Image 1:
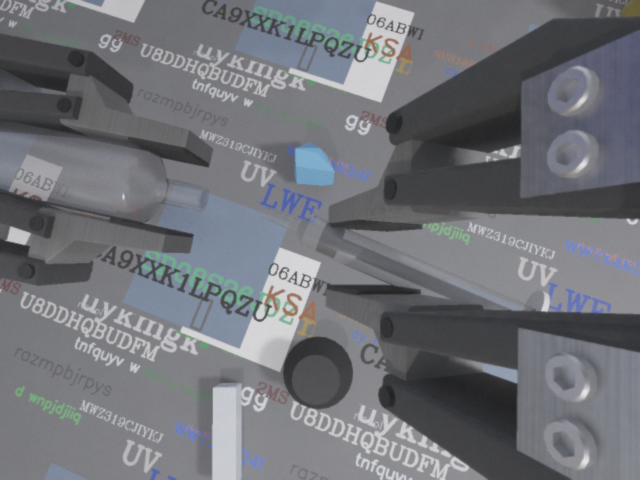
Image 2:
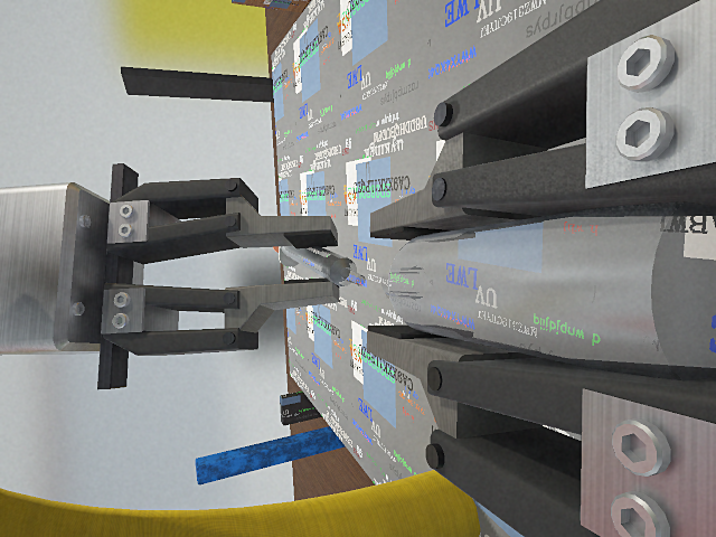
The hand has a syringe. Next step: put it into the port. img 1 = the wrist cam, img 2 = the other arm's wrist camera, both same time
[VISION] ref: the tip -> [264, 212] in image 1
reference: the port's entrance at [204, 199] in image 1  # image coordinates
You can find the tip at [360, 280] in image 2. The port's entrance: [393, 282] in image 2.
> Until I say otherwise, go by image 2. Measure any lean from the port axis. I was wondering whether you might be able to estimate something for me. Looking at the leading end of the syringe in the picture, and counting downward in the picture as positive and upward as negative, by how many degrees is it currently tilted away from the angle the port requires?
+11°
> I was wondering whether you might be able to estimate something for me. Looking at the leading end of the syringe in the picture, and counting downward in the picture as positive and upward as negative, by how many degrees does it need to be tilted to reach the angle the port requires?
-11°
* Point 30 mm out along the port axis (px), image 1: [291, 217]
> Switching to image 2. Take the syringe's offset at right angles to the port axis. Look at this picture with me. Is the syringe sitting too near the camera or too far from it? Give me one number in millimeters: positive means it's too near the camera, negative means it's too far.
+1.5 mm
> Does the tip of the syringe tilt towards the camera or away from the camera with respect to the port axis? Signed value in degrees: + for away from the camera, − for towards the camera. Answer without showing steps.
1
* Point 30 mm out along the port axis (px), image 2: [354, 281]
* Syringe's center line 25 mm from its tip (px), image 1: [335, 242]
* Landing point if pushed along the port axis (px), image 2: [389, 281]
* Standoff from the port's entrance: 21.0 mm
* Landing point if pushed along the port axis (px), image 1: [202, 199]
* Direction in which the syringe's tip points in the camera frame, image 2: [0.40, 0.18, -0.90]
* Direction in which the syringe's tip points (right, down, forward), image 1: [-0.91, -0.39, 0.11]
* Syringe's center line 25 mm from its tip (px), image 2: [334, 267]
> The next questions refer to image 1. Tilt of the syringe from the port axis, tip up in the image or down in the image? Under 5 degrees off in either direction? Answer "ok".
Up
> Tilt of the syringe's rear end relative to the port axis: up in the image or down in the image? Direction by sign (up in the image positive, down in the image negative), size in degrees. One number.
-11
